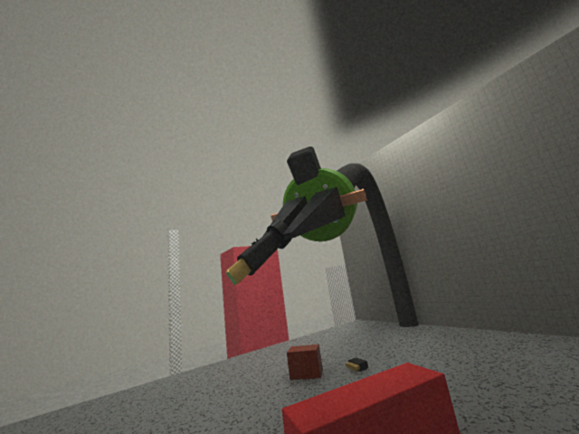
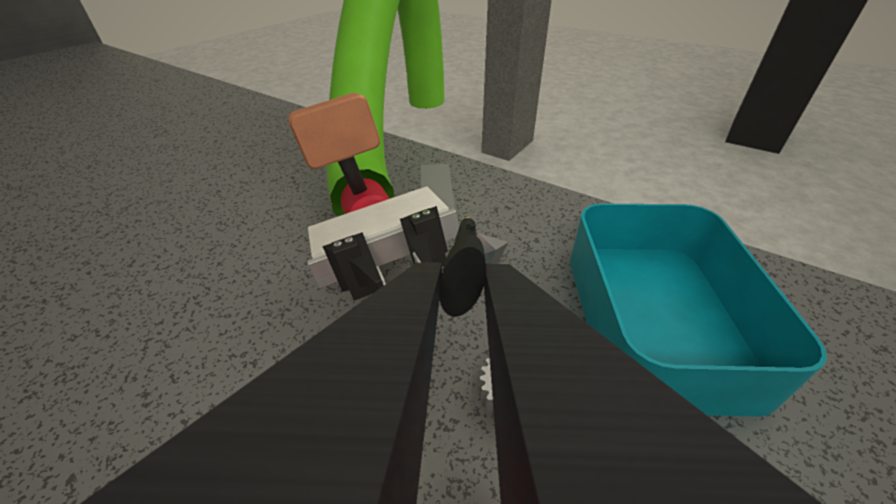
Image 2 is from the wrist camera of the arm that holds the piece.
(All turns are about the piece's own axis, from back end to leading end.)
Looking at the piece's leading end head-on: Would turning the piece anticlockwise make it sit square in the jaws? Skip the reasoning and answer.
no
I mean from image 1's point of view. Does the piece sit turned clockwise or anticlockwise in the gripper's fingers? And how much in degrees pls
anticlockwise, 17 degrees
